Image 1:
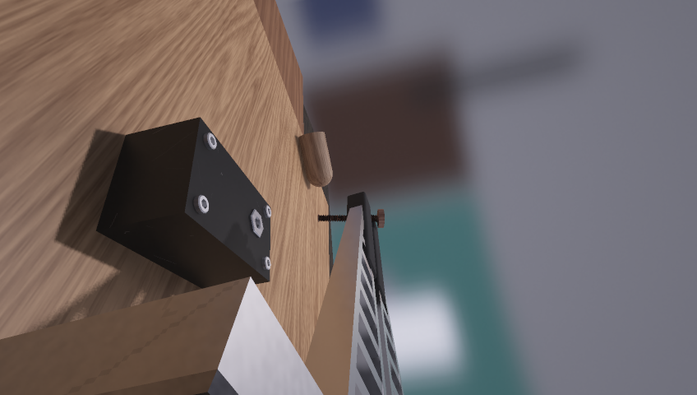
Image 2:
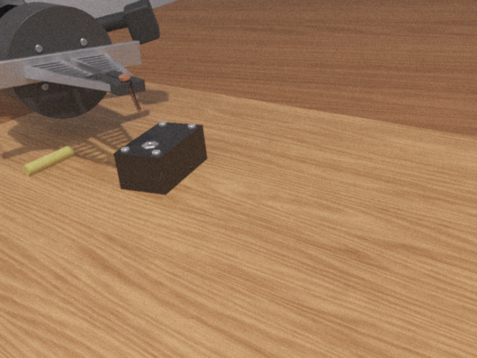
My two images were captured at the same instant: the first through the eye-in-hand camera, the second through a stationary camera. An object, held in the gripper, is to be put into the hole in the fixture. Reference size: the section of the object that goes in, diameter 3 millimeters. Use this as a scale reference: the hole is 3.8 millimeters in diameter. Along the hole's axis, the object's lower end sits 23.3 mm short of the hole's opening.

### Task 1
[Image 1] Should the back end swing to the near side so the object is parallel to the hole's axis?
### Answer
yes
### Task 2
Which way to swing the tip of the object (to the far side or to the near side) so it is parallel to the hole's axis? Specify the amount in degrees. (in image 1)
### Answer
far side, 9 degrees
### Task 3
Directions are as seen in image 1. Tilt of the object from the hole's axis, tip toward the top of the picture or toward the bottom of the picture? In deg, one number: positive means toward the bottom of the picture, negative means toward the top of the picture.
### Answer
-12
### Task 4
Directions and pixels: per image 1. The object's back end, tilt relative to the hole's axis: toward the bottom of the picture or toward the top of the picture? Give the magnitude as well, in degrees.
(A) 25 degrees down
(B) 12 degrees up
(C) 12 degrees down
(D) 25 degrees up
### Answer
C
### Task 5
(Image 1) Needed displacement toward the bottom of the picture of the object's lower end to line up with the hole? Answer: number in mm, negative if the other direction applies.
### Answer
-3
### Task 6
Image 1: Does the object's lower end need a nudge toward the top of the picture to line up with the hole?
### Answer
yes
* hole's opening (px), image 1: (258, 222)
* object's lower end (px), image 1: (317, 218)
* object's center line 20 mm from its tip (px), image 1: (370, 218)
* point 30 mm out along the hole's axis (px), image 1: (333, 207)
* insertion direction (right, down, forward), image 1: [-0.97, 0.20, 0.11]
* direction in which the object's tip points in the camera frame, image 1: [-1.00, -0.01, -0.04]
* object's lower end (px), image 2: (139, 110)
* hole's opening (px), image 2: (150, 144)
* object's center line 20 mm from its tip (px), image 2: (127, 82)
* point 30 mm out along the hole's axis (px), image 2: (142, 99)
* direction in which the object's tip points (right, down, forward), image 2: [0.29, 0.78, 0.56]
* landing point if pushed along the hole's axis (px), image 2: (145, 144)
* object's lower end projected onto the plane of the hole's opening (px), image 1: (259, 229)
